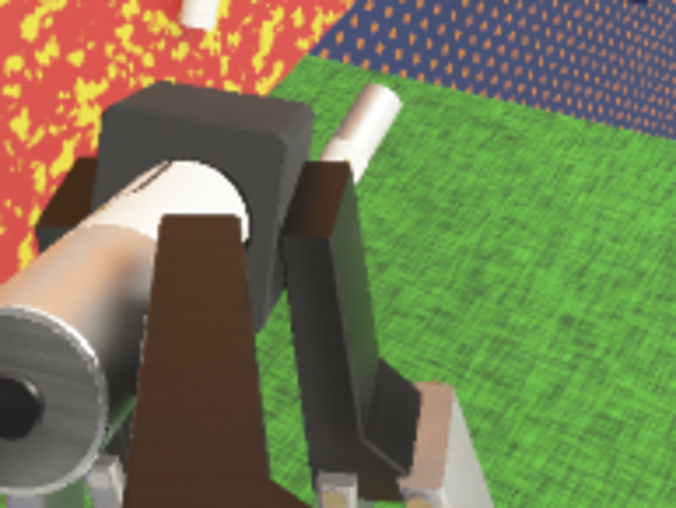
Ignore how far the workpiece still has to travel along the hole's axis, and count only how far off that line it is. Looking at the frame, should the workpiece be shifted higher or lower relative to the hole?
Lower
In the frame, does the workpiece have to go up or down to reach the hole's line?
It has to go down in the frame.
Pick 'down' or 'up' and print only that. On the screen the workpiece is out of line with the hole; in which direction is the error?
up
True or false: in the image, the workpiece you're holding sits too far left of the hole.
False
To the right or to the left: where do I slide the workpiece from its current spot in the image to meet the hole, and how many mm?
To the left, 5.0 mm
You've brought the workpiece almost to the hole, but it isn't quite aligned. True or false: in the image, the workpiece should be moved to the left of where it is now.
True
